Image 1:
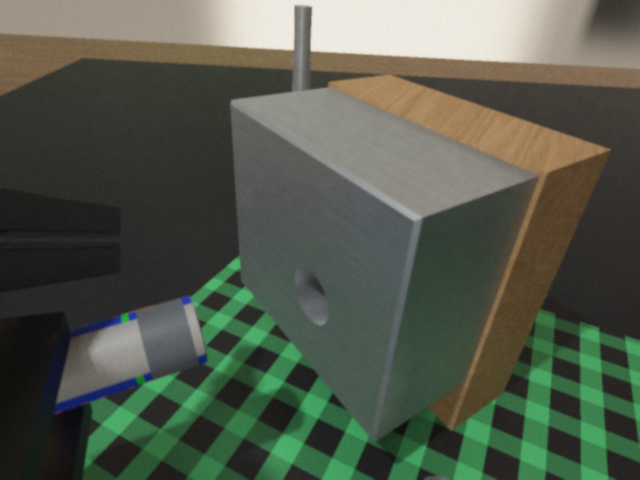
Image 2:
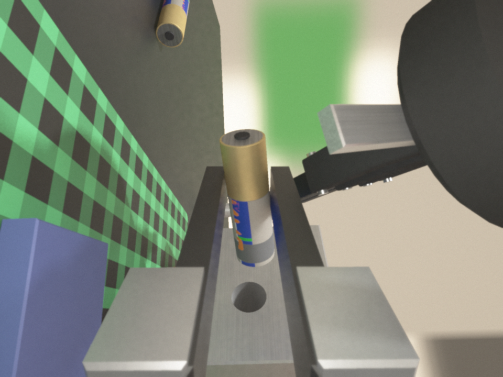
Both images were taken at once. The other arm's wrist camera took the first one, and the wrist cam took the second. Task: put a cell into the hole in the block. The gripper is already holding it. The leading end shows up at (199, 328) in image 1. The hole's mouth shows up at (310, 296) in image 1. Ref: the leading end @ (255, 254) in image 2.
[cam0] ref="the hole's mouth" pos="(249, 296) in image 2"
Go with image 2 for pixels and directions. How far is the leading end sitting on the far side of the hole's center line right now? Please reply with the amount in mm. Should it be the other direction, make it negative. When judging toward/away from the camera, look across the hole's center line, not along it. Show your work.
Image 2: leading end at (255, 254), hole at (249, 296)
Image 1: leading end at (199, 328), hole at (310, 296)
Let g be the gap along the axis, d the offset away from image 2's camera, and s the offset to the right in image 2
s ≈ 5.4 mm
In image 2 it looks 22.2 mm out along the axis: 0.54 g + 0.84 d - 0.02 s = 22.2
In image 1 it looks 35.2 mm out along the axis: 0.9 g + 0.31 d - 0.31 s = 35.2
Solving: g = 40.9 mm, d = 0.3 mm
Answer: 0.3

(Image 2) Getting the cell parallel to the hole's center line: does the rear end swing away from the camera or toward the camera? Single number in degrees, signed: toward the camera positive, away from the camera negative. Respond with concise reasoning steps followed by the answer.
If it were straight, the cell would be seen about 39° from end-on
It's seen about 49° from end-on
Its rear end leans 49 - 39 = 10° away from the camera, so its leading end points toward the camera
Answer: 10

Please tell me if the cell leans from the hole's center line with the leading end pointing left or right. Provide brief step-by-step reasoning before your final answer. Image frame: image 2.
Leading end at (255, 254)
50 mm back along its center line: (246, 175)
If it were straight, that would be at (252, 184)
The difference has a component of 4.9 px left
At about 2.12 px/mm, that's 4.9 / 2.12 = 2.3 mm
Its rear end leans asin(2.3 / 50) = 3° that way, so its leading end points right
Answer: Right
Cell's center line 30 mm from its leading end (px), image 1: (92, 361)
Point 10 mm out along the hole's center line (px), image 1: (286, 306)
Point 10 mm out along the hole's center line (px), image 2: (248, 287)
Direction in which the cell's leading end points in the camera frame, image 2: [0.09, 0.85, 0.51]
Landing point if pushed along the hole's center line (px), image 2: (257, 295)
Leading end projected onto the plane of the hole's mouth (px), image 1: (310, 284)

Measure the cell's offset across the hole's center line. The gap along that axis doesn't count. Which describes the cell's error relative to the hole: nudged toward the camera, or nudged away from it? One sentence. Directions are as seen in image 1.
It's nudged toward the camera.

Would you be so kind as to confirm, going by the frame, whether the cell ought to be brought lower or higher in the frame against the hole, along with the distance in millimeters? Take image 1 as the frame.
Lower, 4.0 mm

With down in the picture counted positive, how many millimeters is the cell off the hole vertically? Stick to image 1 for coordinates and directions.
-4.0 mm
